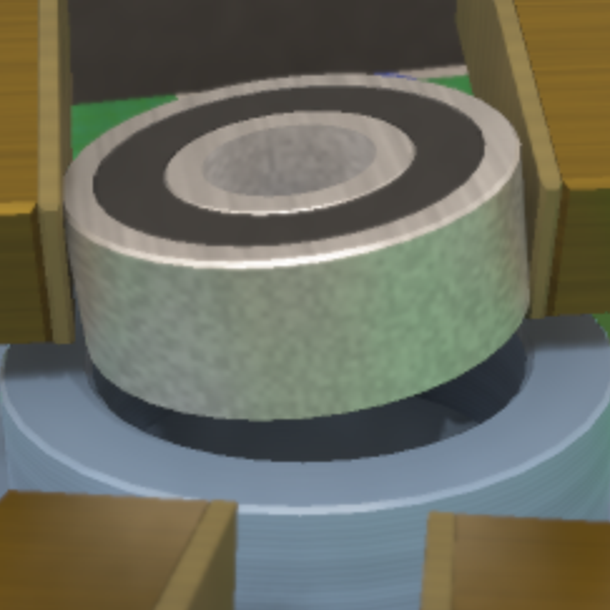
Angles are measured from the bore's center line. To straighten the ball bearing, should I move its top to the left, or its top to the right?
Top to the right
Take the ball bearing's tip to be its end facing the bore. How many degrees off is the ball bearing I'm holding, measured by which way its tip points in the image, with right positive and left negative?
5°
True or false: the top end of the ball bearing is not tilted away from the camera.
True
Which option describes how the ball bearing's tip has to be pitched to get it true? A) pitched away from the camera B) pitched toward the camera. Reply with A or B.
B
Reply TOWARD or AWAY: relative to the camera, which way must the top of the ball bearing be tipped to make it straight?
AWAY
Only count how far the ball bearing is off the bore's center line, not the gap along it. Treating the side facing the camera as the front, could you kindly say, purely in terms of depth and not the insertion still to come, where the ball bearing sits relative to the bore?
In front of it
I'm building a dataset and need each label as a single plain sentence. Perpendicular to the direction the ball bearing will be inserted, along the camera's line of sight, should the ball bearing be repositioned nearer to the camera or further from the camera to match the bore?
It should be repositioned further from the camera.
